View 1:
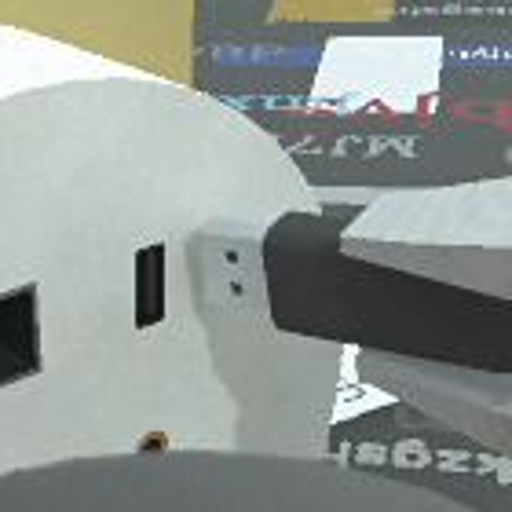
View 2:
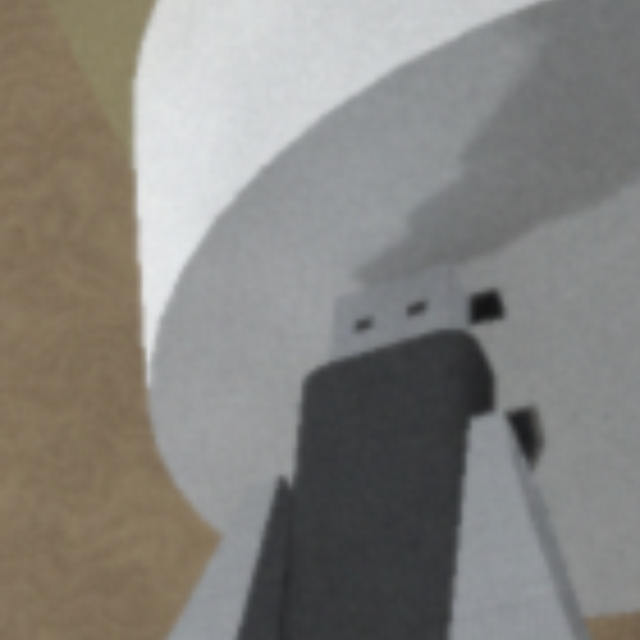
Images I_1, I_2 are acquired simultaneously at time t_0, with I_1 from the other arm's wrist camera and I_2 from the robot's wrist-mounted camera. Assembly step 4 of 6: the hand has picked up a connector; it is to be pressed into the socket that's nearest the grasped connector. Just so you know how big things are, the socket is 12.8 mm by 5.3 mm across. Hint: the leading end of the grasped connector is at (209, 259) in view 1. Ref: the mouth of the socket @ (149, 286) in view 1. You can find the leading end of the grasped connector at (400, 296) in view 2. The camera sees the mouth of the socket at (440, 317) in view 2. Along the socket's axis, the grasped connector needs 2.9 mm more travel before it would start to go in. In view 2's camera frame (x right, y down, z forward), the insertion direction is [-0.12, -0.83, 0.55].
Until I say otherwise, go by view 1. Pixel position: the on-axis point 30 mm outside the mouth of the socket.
(293, 364)
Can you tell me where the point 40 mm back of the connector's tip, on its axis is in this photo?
(478, 303)
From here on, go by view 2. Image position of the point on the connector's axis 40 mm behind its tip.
(391, 619)
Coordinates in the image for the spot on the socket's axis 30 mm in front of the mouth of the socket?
(489, 585)
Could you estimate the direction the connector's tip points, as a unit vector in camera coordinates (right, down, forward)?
[0.04, -0.66, 0.75]
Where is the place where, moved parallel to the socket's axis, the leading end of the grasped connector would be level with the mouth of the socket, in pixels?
(396, 273)
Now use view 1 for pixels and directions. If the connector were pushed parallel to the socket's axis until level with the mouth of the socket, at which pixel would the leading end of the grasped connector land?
(196, 252)
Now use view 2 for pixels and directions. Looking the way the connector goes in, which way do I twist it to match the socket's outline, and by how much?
Clockwise, 10°
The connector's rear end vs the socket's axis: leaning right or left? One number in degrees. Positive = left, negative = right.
7
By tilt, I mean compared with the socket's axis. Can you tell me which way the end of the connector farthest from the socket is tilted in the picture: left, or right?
Left
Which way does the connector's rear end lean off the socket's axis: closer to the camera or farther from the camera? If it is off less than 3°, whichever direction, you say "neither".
Closer
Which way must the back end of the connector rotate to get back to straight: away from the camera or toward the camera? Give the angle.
Away from the camera, 16°
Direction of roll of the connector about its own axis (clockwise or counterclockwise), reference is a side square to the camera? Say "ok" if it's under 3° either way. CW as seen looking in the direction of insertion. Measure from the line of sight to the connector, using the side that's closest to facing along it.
Counterclockwise
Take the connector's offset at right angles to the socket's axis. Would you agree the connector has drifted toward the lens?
Yes
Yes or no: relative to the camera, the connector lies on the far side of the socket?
No
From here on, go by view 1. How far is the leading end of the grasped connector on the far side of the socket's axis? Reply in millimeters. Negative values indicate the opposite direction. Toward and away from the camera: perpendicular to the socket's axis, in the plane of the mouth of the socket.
5.1
